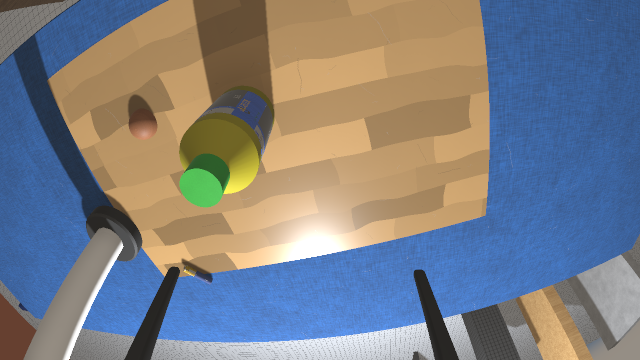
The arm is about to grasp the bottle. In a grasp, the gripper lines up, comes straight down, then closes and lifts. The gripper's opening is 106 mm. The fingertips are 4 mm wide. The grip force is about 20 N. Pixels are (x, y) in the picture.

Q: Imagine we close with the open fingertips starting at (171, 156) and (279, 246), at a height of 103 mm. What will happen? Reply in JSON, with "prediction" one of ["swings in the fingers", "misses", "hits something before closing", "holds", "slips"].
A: {"prediction": "slips"}
